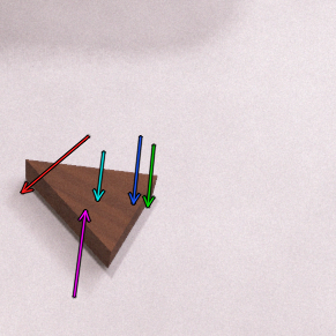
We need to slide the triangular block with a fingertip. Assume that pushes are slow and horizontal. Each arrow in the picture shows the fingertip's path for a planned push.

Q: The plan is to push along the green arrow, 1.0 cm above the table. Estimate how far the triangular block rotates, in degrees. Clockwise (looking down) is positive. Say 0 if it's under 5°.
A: 26
